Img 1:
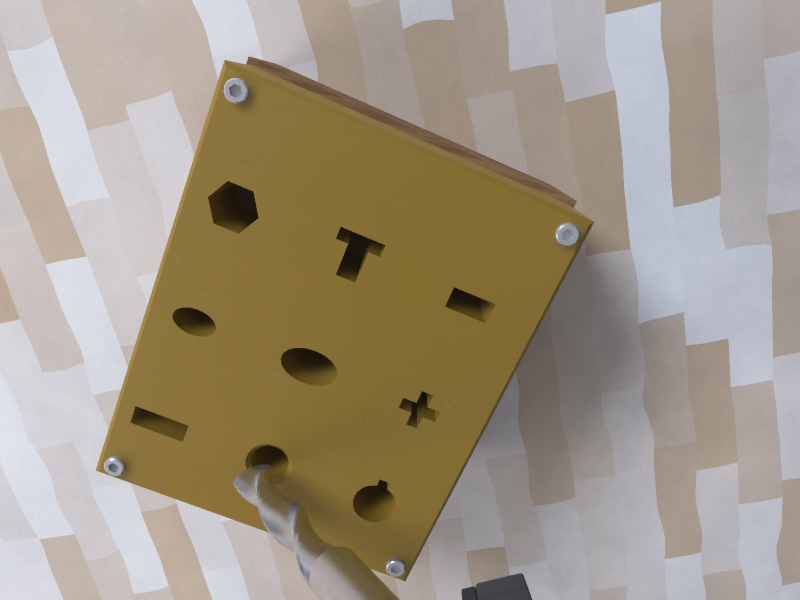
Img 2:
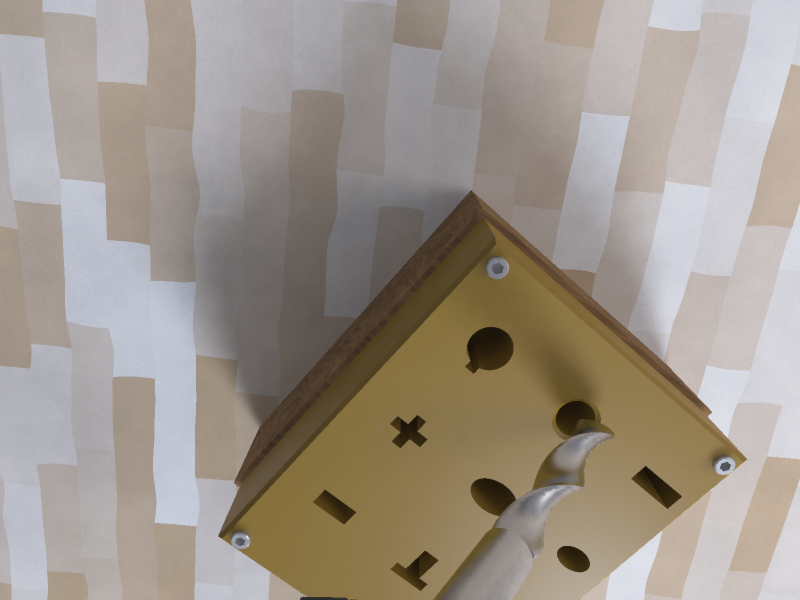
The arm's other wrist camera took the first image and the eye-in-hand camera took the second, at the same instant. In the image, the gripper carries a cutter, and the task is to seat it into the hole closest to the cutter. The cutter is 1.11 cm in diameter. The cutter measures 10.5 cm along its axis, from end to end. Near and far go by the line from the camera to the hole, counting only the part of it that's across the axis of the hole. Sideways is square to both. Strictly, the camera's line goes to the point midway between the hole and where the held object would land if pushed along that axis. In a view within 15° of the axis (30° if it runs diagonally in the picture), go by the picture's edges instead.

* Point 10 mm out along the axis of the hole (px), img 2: [585, 438]
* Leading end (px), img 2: [595, 429]
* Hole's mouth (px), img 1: [268, 464]
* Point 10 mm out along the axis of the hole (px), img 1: [261, 484]

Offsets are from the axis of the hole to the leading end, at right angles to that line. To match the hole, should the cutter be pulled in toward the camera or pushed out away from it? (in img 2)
Pulled in

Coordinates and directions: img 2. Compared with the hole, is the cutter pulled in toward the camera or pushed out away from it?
Pushed out
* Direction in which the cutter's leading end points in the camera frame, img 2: [0.55, -0.26, 0.79]
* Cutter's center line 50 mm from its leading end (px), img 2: [524, 528]
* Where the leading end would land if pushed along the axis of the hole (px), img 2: [590, 421]
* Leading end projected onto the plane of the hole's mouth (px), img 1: [255, 467]
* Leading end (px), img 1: [251, 475]
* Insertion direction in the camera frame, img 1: [0.02, -0.30, 0.95]
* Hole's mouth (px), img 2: [576, 420]

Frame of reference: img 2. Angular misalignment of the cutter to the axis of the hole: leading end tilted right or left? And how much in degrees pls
Right, 28 degrees

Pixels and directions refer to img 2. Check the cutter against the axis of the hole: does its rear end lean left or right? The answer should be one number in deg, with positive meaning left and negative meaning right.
28
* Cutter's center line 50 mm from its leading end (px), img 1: [318, 553]

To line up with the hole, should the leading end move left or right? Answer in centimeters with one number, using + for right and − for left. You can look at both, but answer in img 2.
-0.34

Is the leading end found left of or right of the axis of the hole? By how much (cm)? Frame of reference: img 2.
Right, 0.34 cm

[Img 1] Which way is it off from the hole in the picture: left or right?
Left

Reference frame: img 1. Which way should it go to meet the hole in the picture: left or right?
Right
